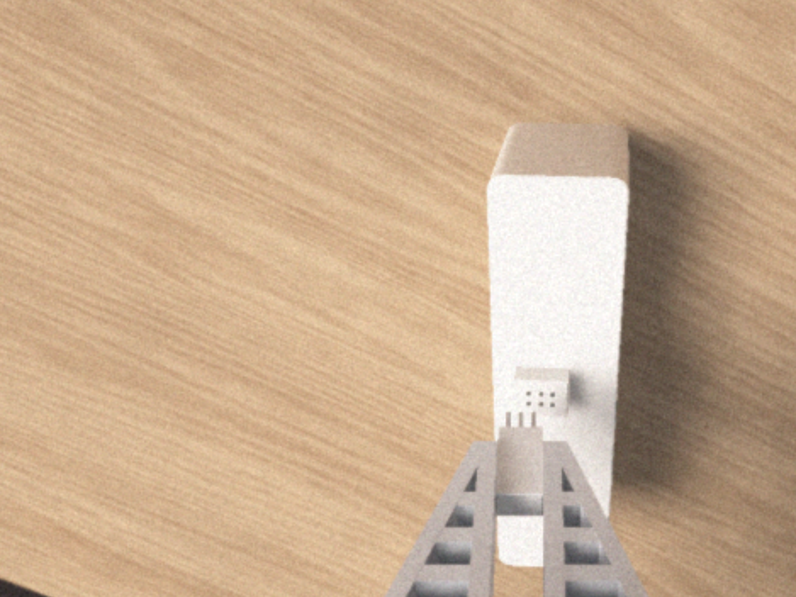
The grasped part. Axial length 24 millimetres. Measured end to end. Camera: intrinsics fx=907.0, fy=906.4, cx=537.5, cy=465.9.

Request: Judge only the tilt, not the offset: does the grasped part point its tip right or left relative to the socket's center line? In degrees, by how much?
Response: 5 deg left
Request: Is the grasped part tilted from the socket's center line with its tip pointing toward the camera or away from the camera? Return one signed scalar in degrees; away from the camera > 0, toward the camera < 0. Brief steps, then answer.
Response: If it were straight, the grasped part would be seen about 33° from end-on
It's seen about 41° from end-on
Its back end leans 41 - 33 = 8° away from the camera, so its tip points toward the camera
Answer: -8
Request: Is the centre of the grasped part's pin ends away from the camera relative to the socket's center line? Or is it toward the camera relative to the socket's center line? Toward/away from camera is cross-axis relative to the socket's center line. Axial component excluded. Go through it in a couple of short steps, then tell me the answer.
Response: Tip at (521, 418), socket at (541, 399)
Gap along the axis ≈ 11.7 mm
Pushed straight in, it lands at (526, 388)
Its miss has a component of 8.8 px toward the camera
Scale that way ≈ 4.04 px/mm
Offset = 8.8 / 4.04 = 2.2 mm
Answer: Toward
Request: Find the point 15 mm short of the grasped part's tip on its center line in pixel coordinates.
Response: (520, 470)
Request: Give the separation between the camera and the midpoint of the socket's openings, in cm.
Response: 19.3 cm
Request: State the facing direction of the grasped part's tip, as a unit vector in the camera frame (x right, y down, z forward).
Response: [0.00, -0.69, 0.72]
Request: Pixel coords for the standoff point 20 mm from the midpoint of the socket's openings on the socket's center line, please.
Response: (533, 453)
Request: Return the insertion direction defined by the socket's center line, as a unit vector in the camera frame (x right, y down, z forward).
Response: [0.08, -0.58, 0.81]
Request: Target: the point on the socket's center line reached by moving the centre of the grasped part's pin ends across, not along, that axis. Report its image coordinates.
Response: (536, 429)
